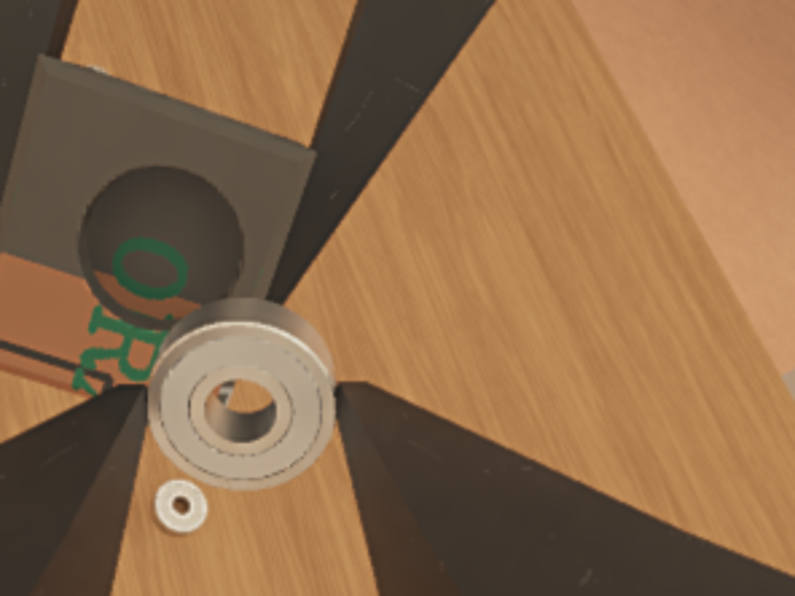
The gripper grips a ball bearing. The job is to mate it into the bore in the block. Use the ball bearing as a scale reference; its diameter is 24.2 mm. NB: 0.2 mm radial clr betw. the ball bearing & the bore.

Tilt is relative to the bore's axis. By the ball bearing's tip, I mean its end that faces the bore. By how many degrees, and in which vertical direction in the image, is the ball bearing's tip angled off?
9° up
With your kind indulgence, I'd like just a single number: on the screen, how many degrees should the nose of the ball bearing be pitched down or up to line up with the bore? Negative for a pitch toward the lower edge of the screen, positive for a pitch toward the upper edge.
-9°
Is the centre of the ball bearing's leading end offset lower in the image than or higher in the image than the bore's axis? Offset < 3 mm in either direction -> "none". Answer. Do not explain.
Lower
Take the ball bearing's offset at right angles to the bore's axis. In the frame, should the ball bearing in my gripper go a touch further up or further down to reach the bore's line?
up
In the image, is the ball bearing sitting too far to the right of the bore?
Yes
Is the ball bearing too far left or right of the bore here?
right
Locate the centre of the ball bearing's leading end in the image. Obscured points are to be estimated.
(244, 382)
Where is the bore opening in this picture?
(160, 251)
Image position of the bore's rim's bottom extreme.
(163, 331)
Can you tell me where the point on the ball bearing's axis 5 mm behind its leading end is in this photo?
(242, 399)
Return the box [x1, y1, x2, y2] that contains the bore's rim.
[78, 166, 243, 331]
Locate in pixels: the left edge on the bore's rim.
(78, 251)
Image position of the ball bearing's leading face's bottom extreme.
(245, 459)
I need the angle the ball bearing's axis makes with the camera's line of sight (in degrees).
27°
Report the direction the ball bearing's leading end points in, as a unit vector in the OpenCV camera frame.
[0.06, -0.46, 0.89]
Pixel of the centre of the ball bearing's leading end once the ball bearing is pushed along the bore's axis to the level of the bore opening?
(243, 346)
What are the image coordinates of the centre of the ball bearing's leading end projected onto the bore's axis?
(148, 274)
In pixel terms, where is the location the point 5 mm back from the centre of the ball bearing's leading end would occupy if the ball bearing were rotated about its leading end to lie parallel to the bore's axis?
(244, 394)
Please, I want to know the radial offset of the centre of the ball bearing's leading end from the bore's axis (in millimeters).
19.1 mm
